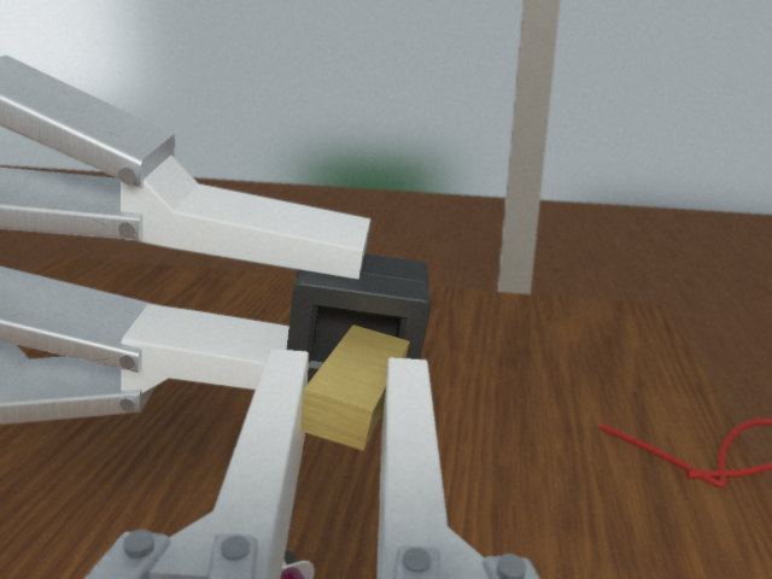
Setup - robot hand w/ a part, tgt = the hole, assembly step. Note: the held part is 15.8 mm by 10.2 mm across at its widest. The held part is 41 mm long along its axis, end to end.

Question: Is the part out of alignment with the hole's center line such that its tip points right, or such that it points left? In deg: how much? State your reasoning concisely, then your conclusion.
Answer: Tip at [377, 350]
30 mm back along its center line: [347, 398]
If it were straight, that would be at [374, 417]
The difference has a component of 28.7 px left
At about 4.32 px/mm, that's 28.7 / 4.32 = 6.6 mm
Its tail end leans asin(6.6 / 30) = 13° that way, so its tip points right
Answer: right, 13 degrees
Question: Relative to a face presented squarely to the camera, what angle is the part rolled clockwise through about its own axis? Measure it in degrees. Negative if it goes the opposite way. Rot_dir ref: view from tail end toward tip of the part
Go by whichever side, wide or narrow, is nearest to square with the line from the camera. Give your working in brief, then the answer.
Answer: Across its tip, its midline runs from [349, 341] to [405, 358]
Square to the camera, that would run from [352, 334] to [402, 365]
So it's rolled about 17° counterclockwise
Answer: -17
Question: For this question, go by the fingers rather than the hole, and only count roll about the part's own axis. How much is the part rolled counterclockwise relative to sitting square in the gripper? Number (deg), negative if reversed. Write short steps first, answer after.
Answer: Across its tip, its midline runs from [349, 341] to [405, 358]
Square in the fingers, that would run from [348, 345] to [406, 354]
So it's rolled about 8° clockwise
Answer: -8
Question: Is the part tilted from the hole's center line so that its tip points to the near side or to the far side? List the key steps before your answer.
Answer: Tip at [377, 350]
30 mm back along its center line: [347, 398]
If it were straight, that would be at [374, 417]
The difference has a component of 13.9 px to the near side
At about 3.55 px/mm, that's 13.9 / 3.55 = 3.9 mm
Its tail end leans asin(3.9 / 30) = 7° that way, so its tip points to the far side
Answer: far side
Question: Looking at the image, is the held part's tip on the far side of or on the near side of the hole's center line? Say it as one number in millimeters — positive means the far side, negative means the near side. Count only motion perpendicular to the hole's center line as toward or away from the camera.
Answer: +0.3
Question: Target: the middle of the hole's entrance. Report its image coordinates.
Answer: [355, 342]
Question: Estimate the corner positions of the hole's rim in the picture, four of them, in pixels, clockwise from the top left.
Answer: [317, 309], [401, 321], [391, 374], [310, 363]
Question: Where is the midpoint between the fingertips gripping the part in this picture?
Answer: [346, 395]
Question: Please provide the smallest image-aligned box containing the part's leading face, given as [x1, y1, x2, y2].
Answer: [345, 324, 409, 375]
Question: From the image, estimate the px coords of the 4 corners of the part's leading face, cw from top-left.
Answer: [353, 324], [409, 341], [401, 375], [345, 358]
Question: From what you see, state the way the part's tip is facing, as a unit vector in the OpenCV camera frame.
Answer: [0.22, -0.30, 0.93]
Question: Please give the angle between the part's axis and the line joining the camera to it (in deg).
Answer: 26 degrees
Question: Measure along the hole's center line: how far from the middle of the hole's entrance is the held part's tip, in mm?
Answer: 2.5 mm
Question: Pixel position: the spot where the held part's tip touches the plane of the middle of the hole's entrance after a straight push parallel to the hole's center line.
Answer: [377, 345]
